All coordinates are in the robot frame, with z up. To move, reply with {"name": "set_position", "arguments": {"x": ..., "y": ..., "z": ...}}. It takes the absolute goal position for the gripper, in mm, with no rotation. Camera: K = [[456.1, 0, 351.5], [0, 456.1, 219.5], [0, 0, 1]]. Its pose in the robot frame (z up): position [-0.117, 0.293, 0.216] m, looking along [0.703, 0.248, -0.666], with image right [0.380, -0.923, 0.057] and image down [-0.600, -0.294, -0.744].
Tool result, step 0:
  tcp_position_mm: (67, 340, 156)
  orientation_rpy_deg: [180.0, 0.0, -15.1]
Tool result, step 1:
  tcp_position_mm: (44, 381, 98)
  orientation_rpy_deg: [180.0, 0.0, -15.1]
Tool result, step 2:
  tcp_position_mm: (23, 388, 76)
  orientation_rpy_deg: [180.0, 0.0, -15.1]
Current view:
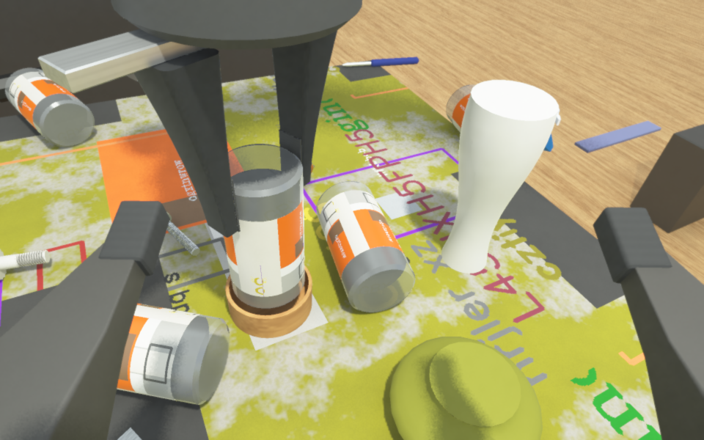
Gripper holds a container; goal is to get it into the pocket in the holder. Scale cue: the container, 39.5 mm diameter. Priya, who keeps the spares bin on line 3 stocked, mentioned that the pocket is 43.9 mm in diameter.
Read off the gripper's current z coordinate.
76
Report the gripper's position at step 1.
(44, 381, 98)
